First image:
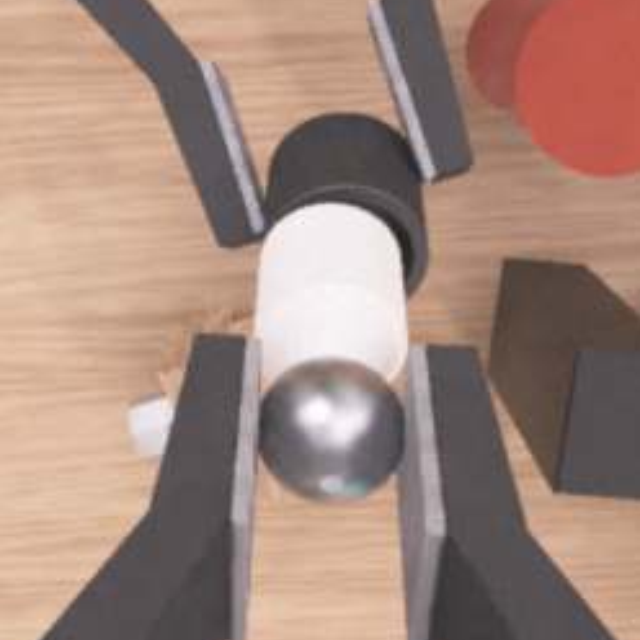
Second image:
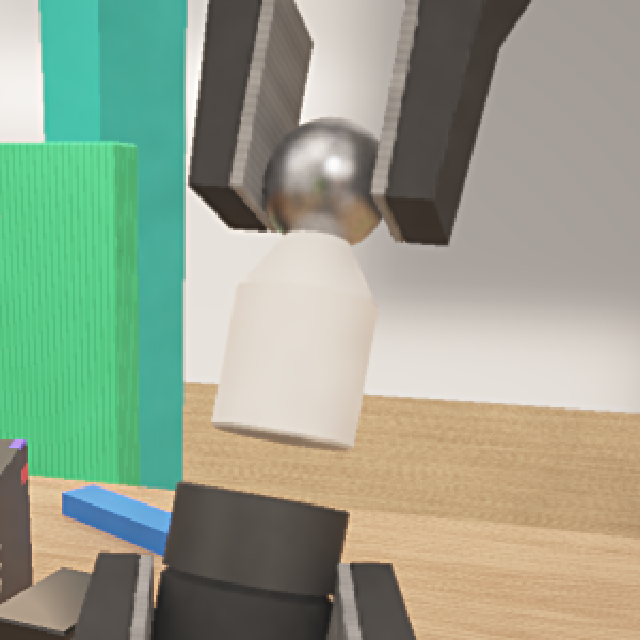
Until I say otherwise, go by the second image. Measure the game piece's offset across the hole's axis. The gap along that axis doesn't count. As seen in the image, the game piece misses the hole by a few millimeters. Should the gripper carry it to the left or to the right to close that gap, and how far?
To the left, 1.1 mm
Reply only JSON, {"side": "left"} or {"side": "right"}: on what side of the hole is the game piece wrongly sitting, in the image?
{"side": "right"}
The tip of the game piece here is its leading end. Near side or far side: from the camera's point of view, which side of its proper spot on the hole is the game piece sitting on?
Near side
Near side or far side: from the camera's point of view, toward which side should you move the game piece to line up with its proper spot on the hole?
Far side
